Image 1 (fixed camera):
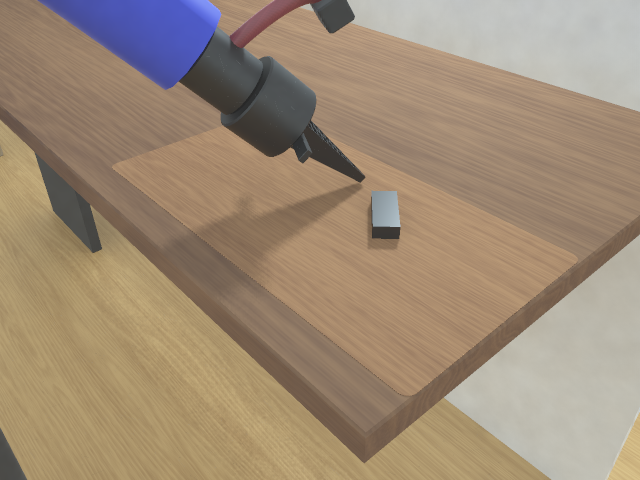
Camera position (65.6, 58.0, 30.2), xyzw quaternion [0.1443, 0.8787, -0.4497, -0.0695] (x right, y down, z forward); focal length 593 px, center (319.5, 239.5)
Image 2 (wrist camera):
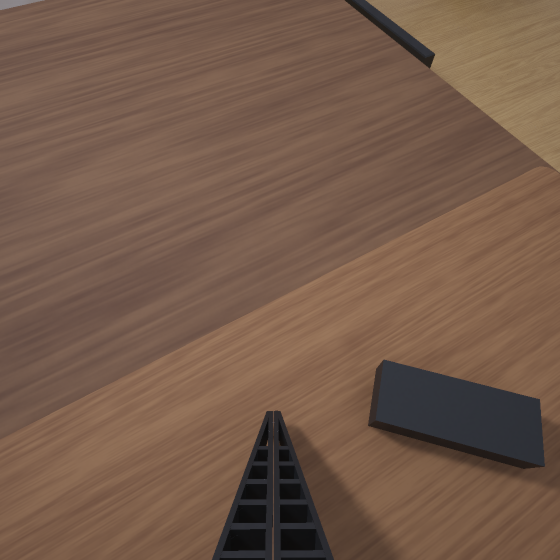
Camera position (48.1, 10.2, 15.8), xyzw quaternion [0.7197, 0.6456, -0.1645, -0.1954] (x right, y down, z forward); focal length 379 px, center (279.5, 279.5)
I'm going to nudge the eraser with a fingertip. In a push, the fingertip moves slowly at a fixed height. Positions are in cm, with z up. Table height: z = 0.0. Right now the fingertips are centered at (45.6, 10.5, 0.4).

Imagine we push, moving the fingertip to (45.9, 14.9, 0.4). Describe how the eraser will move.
It slides along with almost no turn.

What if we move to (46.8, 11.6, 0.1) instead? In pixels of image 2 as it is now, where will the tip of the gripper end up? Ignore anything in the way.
(306, 452)

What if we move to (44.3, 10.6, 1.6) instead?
(273, 378)

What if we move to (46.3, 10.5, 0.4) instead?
(277, 441)

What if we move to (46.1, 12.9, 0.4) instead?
(339, 426)
